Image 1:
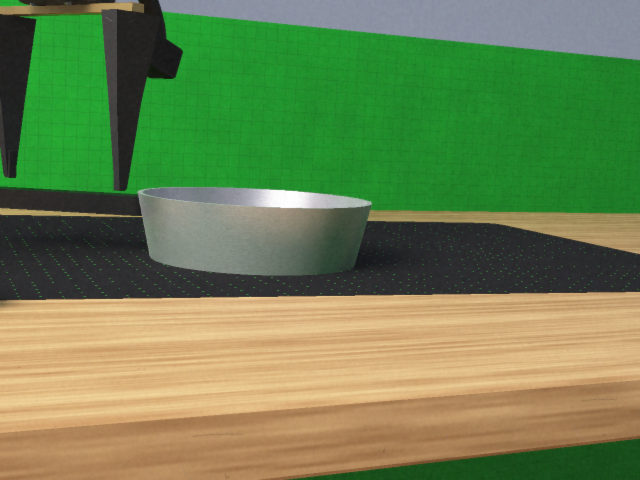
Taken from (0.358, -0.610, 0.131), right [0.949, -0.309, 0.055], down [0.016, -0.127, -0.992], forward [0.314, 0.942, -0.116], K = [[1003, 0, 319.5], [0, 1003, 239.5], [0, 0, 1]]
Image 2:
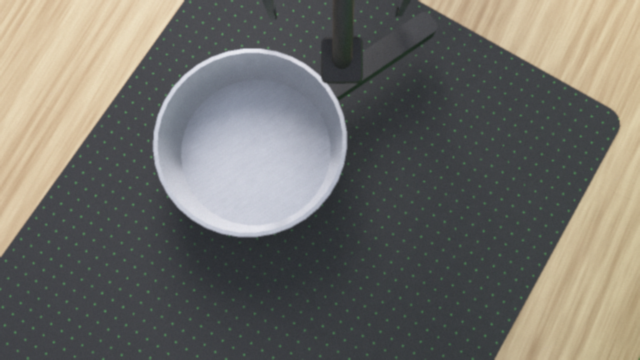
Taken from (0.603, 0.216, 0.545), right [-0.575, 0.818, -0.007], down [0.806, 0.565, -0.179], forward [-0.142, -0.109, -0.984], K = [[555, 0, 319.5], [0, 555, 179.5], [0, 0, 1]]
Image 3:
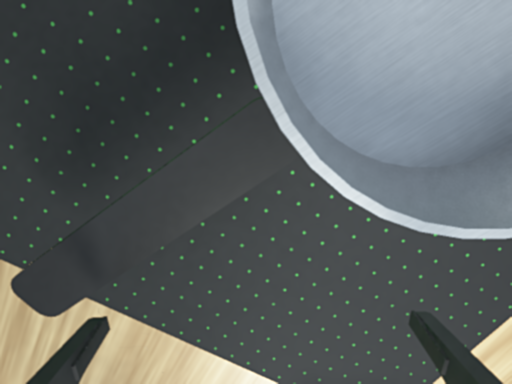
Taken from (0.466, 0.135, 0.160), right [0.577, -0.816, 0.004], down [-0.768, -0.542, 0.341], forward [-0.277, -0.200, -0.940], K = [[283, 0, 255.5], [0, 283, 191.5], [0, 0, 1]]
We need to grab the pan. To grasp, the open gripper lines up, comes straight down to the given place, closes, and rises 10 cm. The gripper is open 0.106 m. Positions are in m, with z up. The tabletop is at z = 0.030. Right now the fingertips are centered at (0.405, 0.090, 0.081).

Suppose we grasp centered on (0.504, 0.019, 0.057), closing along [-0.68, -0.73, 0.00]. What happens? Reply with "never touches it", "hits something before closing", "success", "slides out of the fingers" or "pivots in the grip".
pivots in the grip
